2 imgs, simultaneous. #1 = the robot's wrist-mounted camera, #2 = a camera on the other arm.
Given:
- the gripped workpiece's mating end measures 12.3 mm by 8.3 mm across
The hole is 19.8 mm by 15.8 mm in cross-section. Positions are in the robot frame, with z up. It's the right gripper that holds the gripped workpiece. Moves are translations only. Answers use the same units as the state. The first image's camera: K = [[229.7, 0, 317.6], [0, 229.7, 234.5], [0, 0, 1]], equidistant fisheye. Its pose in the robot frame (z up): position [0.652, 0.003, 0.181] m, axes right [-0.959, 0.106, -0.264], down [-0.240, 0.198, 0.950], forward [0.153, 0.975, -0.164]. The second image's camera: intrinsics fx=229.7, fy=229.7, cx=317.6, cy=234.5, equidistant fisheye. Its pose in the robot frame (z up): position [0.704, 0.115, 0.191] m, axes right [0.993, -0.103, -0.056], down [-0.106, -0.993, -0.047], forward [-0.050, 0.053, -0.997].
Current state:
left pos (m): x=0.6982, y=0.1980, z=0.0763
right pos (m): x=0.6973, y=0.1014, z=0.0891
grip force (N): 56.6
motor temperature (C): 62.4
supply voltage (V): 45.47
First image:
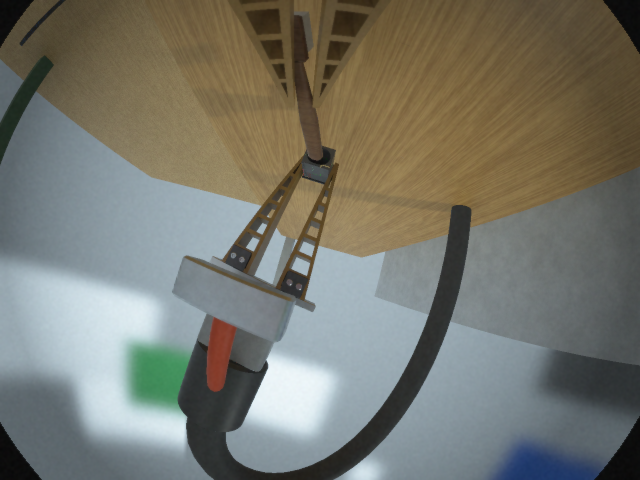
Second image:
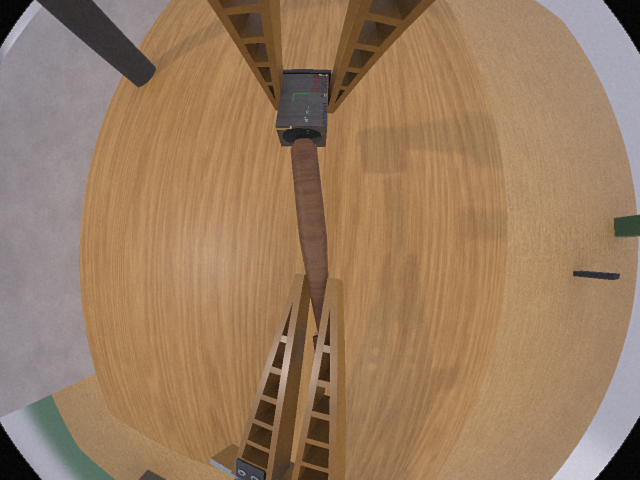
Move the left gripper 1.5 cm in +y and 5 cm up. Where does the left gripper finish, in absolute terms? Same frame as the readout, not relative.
x=0.6982, y=0.2130, z=0.1263

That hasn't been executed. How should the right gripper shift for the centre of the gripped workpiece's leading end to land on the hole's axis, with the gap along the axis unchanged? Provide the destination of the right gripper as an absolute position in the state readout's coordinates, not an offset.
x=0.6961, y=0.1012, z=0.0845
